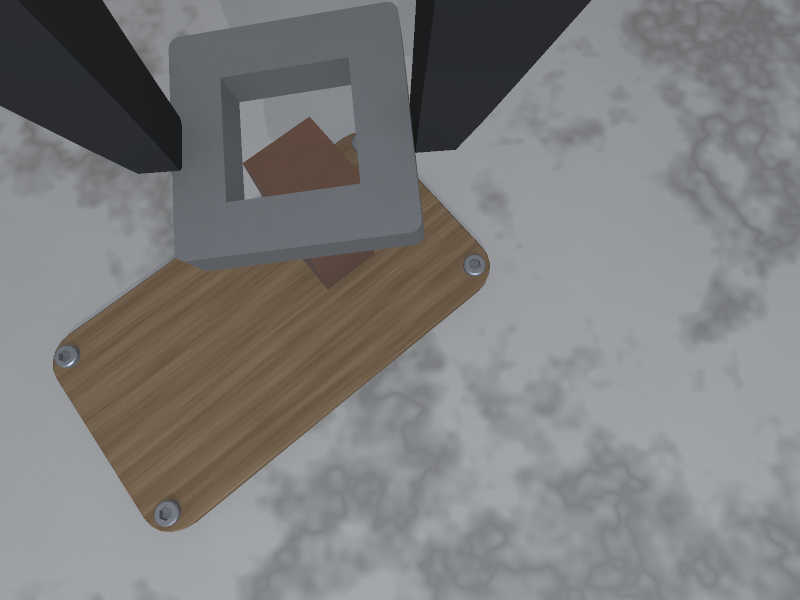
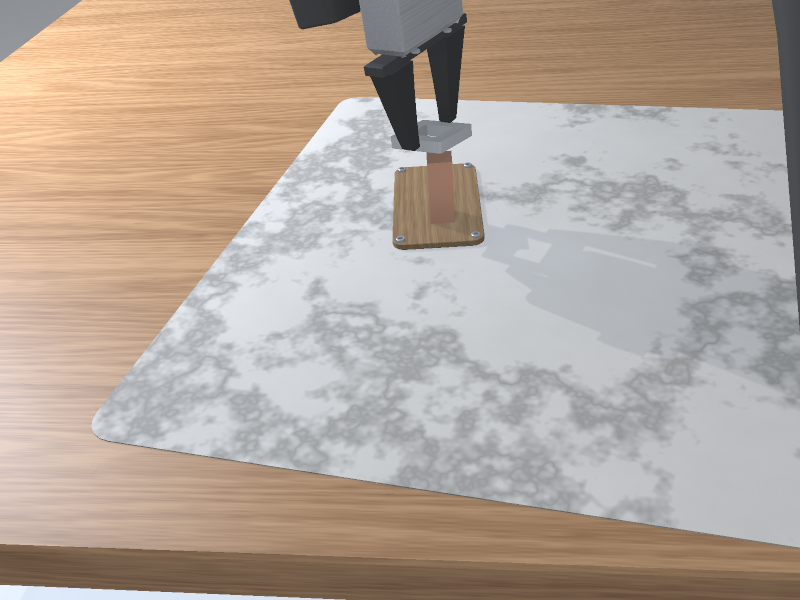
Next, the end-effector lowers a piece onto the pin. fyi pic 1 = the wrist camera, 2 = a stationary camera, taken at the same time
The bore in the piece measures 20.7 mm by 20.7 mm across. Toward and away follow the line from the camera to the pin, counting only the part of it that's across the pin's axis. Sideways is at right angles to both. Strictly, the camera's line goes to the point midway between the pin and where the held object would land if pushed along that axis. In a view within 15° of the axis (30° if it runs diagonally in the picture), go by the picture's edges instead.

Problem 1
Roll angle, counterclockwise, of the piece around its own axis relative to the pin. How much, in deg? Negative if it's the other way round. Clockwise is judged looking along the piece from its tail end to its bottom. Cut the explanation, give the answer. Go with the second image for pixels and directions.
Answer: -34
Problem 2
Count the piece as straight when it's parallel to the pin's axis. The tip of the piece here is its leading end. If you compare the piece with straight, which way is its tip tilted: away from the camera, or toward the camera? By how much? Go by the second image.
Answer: Toward the camera, 8 degrees
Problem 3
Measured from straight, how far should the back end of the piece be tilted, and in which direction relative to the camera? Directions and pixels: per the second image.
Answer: 8°, toward the camera
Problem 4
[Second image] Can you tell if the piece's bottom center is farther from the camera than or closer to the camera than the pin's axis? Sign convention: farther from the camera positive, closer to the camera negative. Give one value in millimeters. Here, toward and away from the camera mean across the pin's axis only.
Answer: -0.1
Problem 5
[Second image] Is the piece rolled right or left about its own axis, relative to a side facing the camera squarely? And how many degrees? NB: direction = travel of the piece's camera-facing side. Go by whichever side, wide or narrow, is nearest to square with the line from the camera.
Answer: left, 35°
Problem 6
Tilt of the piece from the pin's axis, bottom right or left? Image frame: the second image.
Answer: right
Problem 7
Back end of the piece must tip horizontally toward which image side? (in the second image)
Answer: Right
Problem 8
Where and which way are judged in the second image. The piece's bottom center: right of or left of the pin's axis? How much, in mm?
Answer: left, 3.8 mm
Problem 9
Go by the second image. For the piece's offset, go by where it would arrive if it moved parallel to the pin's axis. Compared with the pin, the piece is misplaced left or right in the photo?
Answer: Left
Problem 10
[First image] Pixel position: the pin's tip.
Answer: (300, 167)
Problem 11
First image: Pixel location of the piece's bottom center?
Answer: (301, 149)
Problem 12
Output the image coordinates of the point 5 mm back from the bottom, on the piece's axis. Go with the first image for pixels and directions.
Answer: (292, 136)
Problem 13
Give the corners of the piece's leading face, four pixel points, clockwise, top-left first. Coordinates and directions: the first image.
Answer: (191, 65), (401, 31), (425, 244), (198, 272)
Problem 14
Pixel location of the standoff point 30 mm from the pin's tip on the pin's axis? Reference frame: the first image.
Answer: (255, 53)
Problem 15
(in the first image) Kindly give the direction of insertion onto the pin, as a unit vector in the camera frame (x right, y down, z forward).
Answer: [0.02, 0.27, 0.96]
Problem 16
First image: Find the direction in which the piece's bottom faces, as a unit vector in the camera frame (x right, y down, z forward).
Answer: [0.10, 0.16, 0.98]
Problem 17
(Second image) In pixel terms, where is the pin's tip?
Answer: (439, 157)
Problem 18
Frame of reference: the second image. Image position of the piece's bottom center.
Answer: (432, 141)
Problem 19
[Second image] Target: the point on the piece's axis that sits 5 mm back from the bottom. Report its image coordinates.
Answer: (431, 134)
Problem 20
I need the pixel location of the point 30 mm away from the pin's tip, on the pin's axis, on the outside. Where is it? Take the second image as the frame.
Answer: (436, 113)
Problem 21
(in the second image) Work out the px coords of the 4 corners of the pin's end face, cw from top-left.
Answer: (426, 152), (451, 150), (452, 161), (426, 163)
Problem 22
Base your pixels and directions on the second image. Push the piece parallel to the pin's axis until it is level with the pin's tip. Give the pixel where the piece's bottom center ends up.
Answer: (433, 157)
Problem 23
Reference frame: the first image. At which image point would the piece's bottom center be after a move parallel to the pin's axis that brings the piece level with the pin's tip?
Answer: (313, 181)
